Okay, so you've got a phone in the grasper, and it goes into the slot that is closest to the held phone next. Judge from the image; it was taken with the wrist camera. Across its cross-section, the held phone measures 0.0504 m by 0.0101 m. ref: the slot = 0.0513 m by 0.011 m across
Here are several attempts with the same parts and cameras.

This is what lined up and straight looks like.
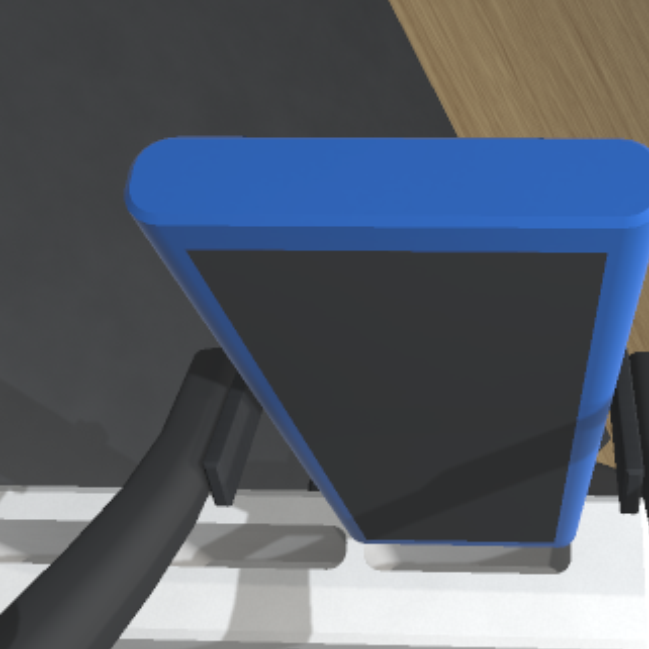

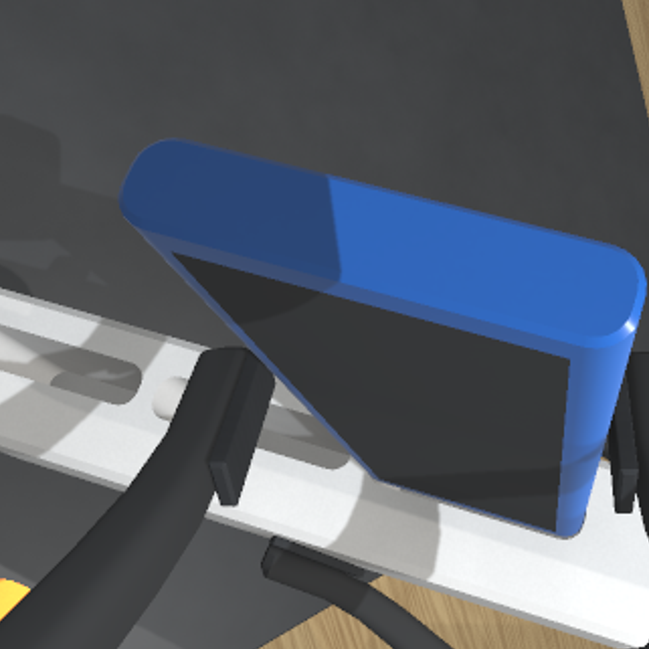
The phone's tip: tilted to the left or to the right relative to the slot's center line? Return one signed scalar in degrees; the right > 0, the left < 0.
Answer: 0
